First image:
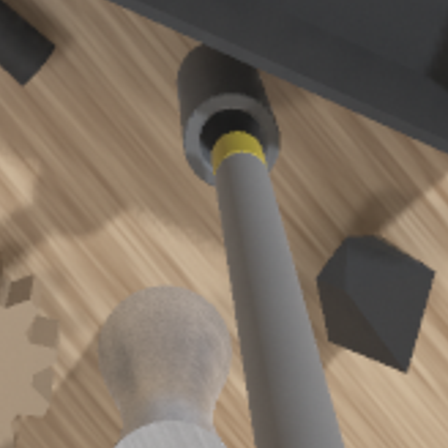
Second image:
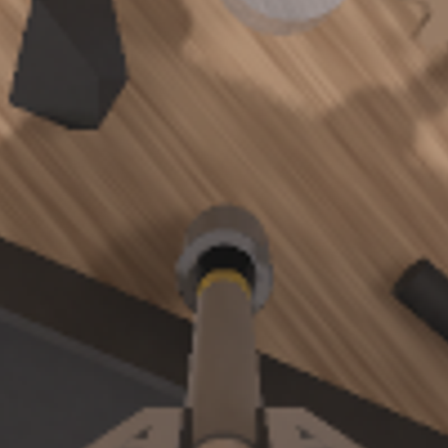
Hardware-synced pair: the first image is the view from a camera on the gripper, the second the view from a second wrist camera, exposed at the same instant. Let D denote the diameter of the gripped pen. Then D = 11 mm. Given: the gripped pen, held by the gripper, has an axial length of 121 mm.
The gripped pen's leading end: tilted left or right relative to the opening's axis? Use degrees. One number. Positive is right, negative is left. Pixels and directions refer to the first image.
0.4
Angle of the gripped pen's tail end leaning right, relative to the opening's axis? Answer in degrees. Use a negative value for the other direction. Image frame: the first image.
-0.4
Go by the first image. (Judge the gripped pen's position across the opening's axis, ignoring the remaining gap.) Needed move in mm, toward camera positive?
-1.4 mm
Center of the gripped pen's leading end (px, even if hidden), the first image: [236, 155]
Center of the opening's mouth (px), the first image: [231, 142]
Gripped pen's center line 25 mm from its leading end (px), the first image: [248, 208]
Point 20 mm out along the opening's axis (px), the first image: [240, 179]
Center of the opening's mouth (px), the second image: [224, 277]
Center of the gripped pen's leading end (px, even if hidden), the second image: [223, 294]
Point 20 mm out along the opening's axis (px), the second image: [224, 296]
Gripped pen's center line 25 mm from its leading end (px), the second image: [223, 321]
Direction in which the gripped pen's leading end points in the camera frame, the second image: [0.00, -0.19, 0.98]
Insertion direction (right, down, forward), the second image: [0.01, -0.19, 0.98]
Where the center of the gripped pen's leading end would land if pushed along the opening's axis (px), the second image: [224, 283]
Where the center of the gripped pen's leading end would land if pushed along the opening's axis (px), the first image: [232, 135]
